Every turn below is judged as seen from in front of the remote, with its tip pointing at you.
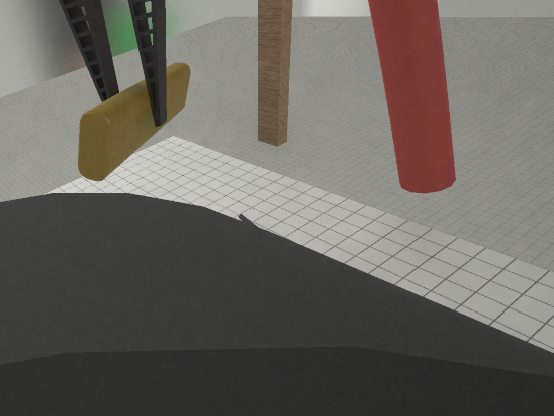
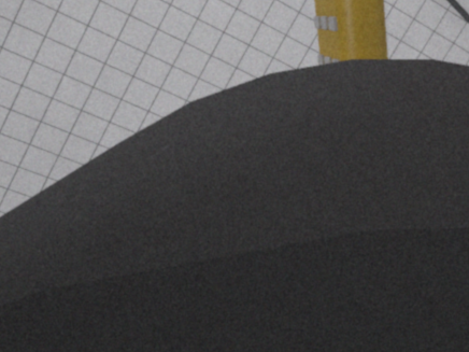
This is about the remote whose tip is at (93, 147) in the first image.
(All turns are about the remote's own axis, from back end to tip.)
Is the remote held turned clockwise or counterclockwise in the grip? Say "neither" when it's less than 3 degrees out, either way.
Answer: Clockwise
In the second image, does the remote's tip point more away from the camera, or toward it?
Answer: Away
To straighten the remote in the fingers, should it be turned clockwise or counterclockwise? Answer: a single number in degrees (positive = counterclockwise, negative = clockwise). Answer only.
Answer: 20
